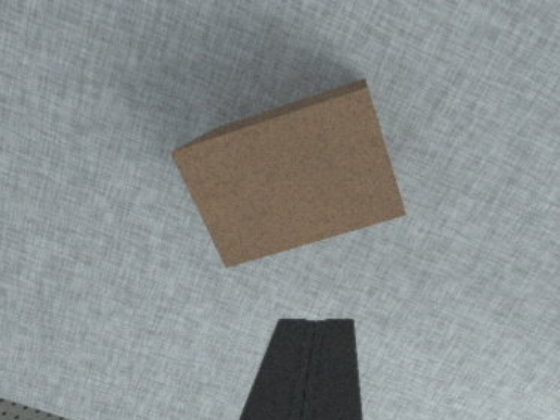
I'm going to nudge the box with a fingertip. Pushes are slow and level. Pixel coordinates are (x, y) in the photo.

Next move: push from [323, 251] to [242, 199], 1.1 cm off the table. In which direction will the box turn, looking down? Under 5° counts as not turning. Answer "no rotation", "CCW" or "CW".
CW
